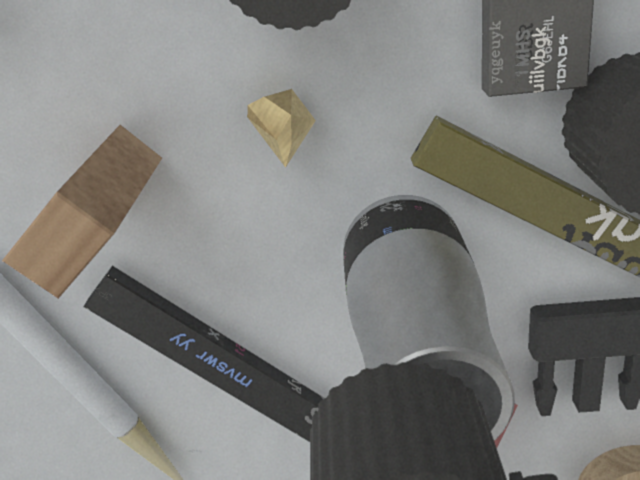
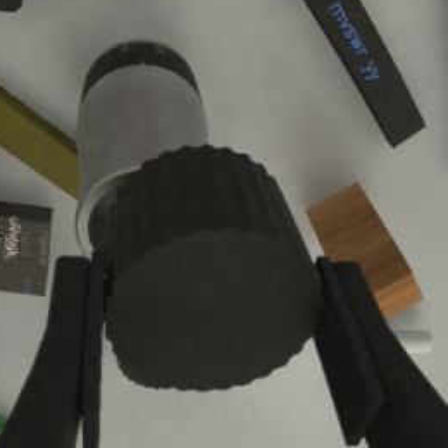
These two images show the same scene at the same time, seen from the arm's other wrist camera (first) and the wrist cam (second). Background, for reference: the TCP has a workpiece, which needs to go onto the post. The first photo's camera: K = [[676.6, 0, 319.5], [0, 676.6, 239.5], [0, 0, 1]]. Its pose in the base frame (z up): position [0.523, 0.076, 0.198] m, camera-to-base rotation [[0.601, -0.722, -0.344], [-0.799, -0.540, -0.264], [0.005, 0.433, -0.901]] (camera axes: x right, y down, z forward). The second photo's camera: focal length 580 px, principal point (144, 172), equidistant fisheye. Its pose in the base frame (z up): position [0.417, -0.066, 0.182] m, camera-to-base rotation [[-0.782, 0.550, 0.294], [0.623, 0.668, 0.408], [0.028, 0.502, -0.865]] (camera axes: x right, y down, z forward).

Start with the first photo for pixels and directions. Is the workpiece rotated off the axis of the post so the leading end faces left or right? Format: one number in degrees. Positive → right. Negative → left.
-0.1
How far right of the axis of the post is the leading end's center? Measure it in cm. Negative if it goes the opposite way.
-1.1
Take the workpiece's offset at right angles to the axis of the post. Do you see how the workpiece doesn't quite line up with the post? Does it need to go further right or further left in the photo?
It needs to go further right.
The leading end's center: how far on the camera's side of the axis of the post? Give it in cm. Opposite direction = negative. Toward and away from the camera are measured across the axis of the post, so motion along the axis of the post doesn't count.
-0.3
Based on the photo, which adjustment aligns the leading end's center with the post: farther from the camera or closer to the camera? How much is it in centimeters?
closer, 0.3 cm
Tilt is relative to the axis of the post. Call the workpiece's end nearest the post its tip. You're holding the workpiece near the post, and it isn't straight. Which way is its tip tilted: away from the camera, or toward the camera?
toward
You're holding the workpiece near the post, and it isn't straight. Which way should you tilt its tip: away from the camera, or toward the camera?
away
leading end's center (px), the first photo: (397, 432)
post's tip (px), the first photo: (442, 408)
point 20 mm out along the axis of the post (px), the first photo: (459, 476)
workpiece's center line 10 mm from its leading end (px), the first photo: (403, 466)
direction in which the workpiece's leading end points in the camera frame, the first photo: [-0.01, -0.46, 0.89]
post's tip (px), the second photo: (147, 230)
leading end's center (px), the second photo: (197, 225)
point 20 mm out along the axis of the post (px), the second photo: (150, 291)
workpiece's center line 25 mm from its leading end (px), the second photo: (212, 302)
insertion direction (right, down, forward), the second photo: [-0.03, -0.50, 0.86]
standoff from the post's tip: 0.2 cm
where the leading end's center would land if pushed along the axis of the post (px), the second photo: (196, 220)
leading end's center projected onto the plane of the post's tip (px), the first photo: (396, 426)
